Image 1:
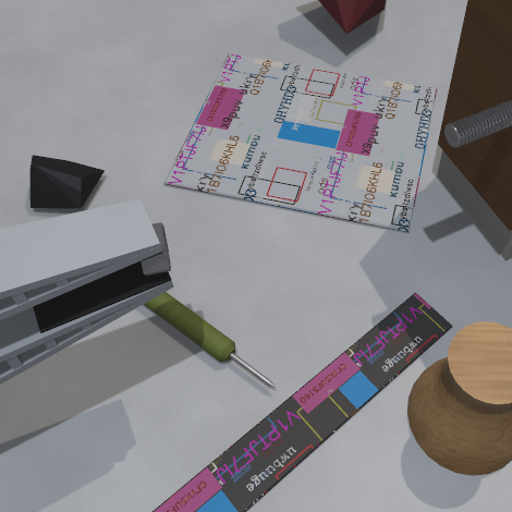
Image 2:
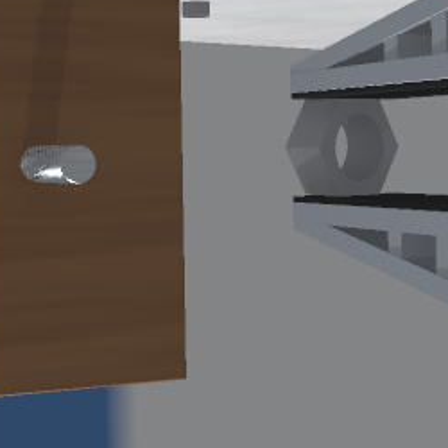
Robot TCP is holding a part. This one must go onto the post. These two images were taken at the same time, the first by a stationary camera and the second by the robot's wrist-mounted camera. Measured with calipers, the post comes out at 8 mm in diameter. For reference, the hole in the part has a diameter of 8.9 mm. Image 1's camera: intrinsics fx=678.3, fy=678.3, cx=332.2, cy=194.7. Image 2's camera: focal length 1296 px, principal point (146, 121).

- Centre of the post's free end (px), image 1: (451, 136)
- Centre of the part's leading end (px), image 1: (166, 246)
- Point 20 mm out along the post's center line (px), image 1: (395, 158)
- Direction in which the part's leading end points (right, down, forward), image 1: [0.97, -0.17, 0.20]
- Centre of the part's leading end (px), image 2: (323, 146)
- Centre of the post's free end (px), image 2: (78, 164)
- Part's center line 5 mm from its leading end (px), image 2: (350, 147)
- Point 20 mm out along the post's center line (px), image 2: (115, 164)
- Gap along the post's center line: 91.1 mm
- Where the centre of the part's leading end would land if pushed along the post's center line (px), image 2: (88, 150)
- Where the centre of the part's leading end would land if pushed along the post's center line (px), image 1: (446, 137)
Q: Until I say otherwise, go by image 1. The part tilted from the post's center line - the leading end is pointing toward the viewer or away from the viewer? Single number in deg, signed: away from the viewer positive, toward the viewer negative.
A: -6
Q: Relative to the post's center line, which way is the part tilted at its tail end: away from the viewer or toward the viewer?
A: Away
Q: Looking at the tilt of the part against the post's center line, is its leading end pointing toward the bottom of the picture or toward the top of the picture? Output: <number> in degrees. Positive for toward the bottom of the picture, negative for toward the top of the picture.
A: 11
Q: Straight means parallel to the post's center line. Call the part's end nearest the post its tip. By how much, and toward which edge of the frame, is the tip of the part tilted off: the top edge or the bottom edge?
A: 11° toward the bottom edge
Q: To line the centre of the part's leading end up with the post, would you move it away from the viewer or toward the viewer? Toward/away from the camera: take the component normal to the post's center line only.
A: Toward
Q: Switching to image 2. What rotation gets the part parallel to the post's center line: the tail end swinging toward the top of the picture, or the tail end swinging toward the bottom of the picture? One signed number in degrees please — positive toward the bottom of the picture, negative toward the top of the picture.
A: -1
